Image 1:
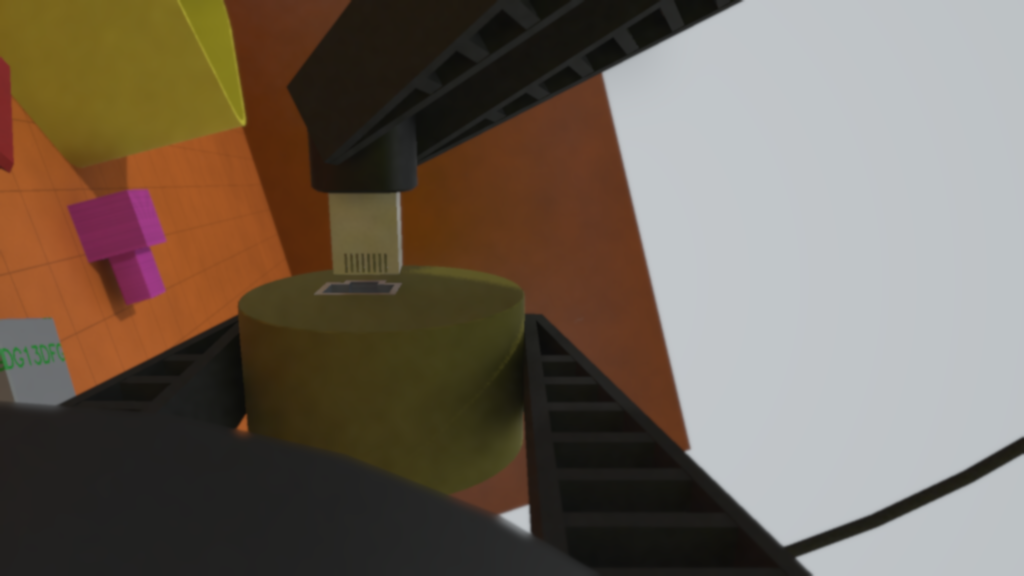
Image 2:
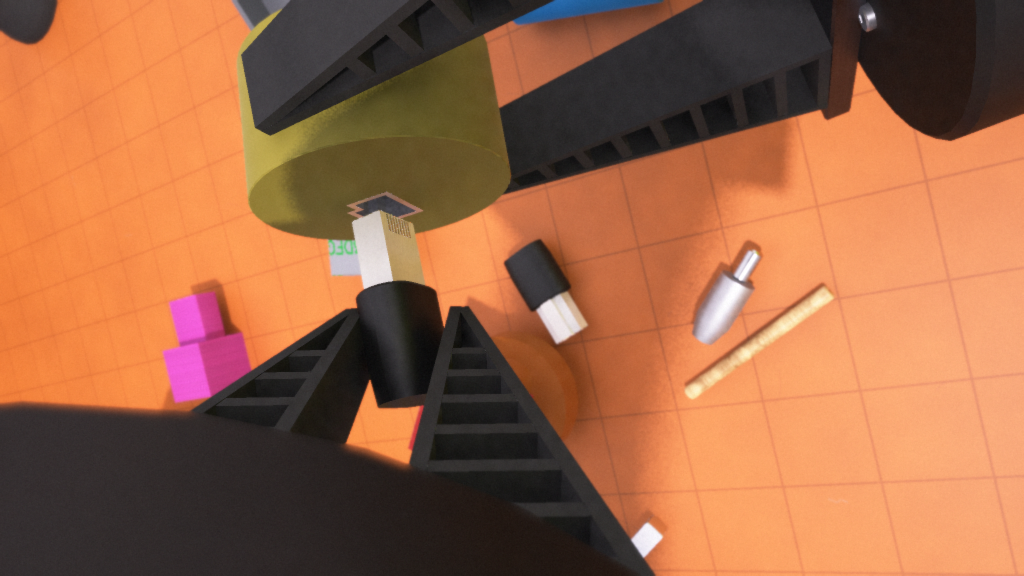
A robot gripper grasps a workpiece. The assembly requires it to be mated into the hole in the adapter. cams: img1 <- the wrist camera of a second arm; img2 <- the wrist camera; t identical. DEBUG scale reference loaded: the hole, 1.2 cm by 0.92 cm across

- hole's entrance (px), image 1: [359, 288]
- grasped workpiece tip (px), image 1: [368, 270]
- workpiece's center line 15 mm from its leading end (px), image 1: [364, 188]
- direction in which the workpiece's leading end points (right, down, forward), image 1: [-0.01, 0.96, 0.28]
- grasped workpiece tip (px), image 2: [383, 221]
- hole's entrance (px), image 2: [386, 208]
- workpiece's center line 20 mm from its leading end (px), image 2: [401, 317]
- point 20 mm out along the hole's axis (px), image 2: [399, 303]
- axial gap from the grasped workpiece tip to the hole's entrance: 3.4 mm
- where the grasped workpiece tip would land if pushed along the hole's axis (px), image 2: [380, 205]
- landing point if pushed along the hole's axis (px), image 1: [369, 288]

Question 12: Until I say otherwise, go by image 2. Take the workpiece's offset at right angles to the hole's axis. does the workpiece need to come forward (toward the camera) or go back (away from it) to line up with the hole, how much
back, 1.6 mm

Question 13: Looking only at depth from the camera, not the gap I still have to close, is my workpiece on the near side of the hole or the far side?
It's on the near side.

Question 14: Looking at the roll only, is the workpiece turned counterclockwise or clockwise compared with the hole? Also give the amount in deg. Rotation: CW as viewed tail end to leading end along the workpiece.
counterclockwise, 3°

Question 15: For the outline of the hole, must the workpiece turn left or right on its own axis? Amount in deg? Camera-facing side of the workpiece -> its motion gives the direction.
right, 3°

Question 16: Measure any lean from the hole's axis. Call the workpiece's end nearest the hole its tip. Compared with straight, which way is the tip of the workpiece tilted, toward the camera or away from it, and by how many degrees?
Away from the camera, 2°

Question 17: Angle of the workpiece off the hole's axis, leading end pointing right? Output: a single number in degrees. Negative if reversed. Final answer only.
-3

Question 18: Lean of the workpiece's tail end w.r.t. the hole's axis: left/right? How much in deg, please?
right, 3°

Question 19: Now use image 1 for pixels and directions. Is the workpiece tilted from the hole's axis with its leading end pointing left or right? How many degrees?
right, 1°

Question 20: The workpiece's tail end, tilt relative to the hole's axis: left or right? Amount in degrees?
left, 1°

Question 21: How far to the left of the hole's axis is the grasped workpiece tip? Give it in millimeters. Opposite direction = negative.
-1.8

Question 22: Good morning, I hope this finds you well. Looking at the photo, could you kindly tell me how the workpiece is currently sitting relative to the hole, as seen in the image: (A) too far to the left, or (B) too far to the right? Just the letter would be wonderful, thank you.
B
